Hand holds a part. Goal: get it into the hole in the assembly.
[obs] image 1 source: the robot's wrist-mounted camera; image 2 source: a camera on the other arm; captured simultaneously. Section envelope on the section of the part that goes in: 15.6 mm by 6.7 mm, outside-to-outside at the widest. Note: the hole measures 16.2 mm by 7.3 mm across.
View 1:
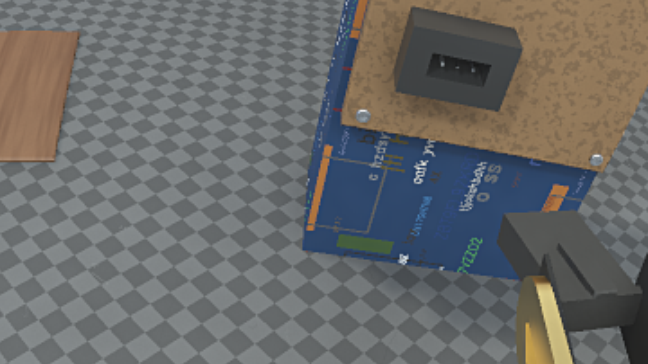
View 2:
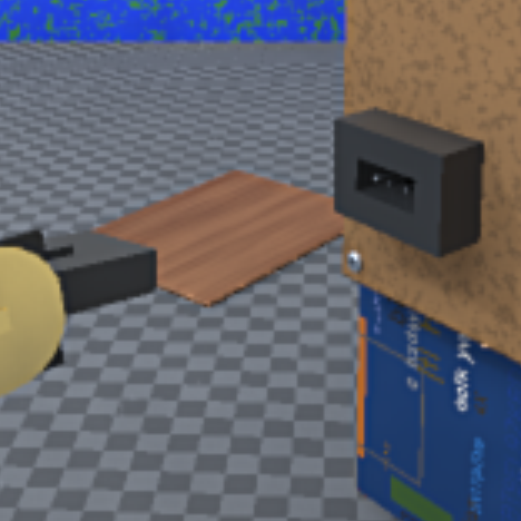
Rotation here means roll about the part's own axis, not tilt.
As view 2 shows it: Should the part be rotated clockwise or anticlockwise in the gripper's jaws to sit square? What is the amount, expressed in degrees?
Anticlockwise, 6 degrees

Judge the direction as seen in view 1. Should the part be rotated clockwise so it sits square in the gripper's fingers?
No

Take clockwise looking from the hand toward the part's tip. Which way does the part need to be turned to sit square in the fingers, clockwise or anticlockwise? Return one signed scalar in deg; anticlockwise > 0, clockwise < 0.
6

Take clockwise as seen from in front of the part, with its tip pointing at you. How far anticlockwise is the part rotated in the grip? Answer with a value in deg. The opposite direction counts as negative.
6

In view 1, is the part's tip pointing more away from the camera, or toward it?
Away
